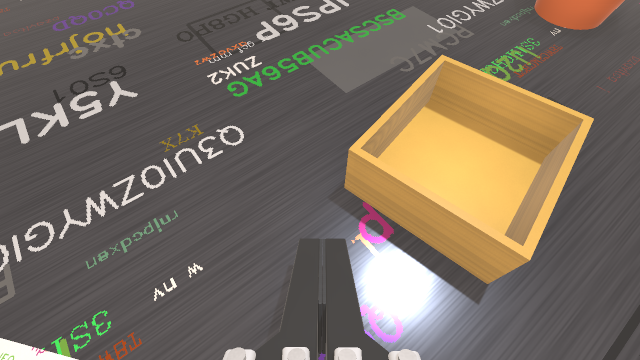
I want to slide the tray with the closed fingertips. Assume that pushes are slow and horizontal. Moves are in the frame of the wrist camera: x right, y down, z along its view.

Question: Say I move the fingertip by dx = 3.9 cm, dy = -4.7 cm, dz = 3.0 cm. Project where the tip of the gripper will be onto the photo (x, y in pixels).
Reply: (391, 161)

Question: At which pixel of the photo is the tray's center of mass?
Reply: (458, 160)

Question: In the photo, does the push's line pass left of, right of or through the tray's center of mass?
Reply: Left of it

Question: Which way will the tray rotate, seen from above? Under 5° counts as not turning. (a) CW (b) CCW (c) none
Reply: a

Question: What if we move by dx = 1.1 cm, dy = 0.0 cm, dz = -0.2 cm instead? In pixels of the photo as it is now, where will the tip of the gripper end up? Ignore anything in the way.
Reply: (347, 260)
